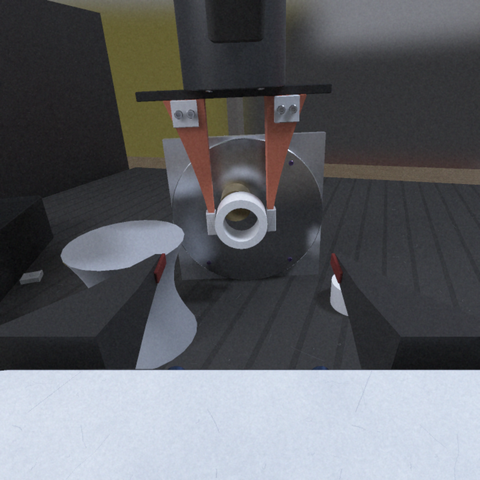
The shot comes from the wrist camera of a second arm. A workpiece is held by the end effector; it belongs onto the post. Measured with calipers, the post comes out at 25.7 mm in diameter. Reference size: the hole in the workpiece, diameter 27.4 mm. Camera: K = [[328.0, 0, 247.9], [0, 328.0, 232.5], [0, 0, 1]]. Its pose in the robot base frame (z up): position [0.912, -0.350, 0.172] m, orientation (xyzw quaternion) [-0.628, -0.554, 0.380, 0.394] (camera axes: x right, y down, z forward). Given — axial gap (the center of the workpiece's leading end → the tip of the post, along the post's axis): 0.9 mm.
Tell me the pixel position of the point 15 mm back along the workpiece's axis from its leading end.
[241, 221]
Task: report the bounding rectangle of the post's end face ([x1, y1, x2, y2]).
[219, 191, 251, 221]
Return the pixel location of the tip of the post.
[235, 206]
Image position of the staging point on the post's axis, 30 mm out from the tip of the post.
[234, 219]
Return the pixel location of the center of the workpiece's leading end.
[241, 215]
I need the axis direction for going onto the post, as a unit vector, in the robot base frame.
[-1.00, 0.08, 0.00]
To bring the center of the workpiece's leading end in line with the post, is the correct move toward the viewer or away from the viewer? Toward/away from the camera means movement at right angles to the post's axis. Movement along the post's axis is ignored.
toward
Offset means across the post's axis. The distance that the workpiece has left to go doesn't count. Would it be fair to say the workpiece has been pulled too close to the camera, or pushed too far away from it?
pushed
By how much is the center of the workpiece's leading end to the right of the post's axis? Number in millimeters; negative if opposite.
4.9
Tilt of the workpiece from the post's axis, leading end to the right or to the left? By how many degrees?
0 degrees
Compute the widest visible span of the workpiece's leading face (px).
49 px
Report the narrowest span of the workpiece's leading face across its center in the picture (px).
45 px
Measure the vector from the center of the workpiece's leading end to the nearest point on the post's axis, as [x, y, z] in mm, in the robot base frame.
[-0.4, -4.2, 7.3]
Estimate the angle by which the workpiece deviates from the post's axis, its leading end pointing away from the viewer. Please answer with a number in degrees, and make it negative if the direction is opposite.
0
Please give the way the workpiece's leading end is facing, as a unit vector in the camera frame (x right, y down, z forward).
[-0.01, -0.40, 0.92]
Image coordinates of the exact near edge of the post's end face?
[236, 191]
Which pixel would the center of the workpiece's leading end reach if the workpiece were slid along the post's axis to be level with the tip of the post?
[241, 214]
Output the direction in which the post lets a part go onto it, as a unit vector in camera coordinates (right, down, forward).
[-0.01, -0.40, 0.92]
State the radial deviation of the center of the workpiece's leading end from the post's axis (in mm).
8.5 mm
